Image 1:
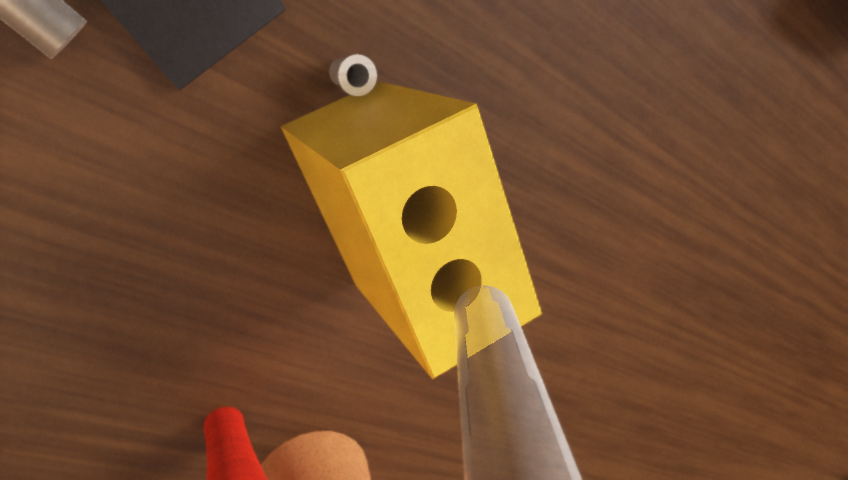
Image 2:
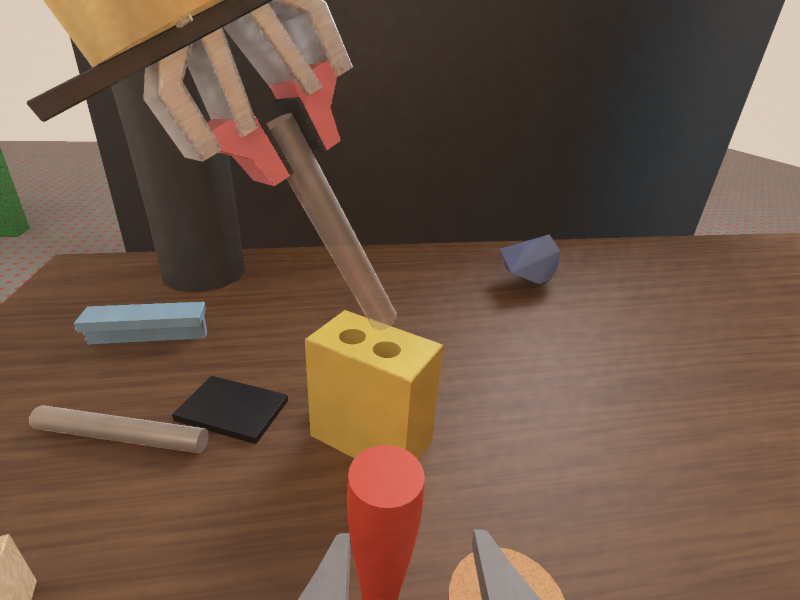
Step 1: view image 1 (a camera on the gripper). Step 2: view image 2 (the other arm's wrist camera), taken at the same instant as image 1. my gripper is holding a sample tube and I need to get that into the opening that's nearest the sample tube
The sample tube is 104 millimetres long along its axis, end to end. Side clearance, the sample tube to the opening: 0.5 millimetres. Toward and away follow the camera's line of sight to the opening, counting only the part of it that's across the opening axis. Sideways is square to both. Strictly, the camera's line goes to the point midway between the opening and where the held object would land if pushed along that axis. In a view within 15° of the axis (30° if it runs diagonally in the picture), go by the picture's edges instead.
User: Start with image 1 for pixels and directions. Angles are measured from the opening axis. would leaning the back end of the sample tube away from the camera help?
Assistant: yes
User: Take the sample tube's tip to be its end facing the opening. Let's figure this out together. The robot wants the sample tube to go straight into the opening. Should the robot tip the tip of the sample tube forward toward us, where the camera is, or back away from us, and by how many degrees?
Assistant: Forward toward us, 24 degrees.
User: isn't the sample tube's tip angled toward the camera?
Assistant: no
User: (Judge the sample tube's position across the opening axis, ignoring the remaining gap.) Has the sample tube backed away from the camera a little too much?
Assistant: No
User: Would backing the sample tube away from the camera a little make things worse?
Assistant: No
